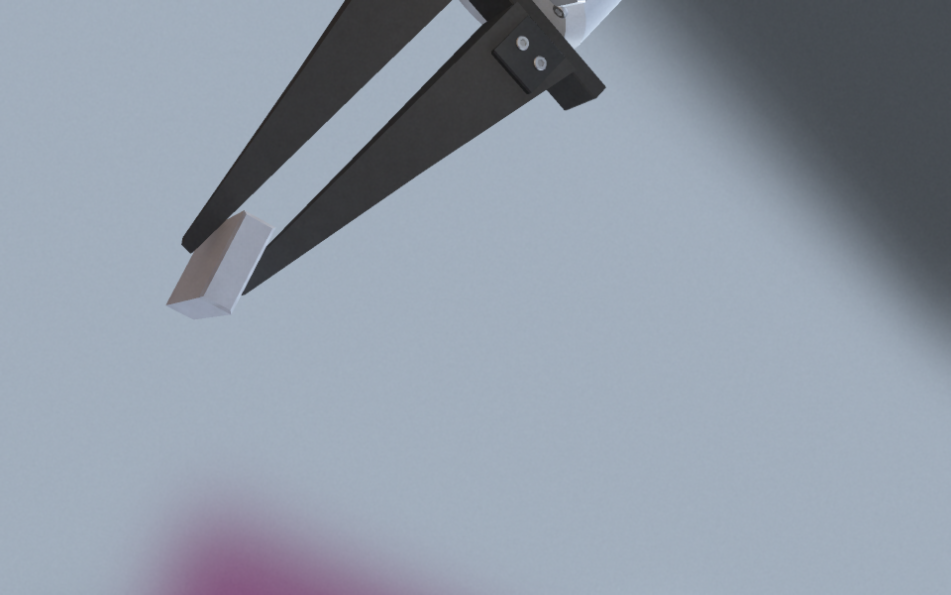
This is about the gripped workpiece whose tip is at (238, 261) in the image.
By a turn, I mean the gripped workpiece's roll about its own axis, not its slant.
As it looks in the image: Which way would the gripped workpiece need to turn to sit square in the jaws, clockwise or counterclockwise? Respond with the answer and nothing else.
Clockwise
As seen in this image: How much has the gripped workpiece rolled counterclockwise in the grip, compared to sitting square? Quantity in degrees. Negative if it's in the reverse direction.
+17.1
